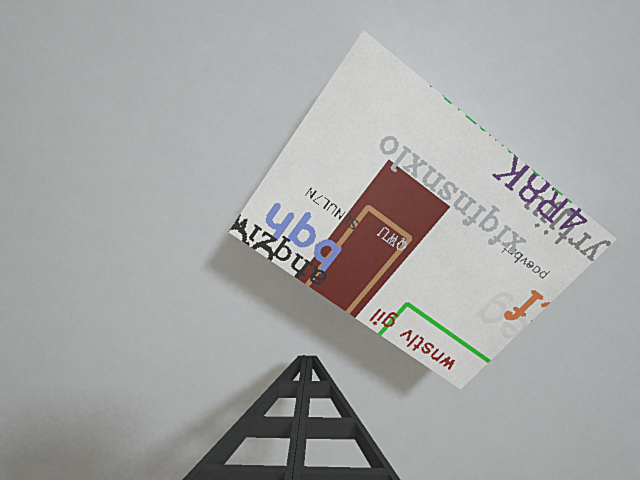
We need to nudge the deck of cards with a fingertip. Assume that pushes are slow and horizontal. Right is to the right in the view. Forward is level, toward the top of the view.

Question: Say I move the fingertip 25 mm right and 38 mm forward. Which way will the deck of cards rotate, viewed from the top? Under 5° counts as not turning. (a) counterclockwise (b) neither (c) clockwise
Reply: b

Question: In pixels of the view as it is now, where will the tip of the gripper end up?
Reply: (378, 269)

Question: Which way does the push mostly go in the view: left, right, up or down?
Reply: up

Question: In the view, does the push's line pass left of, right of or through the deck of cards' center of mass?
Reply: Through it
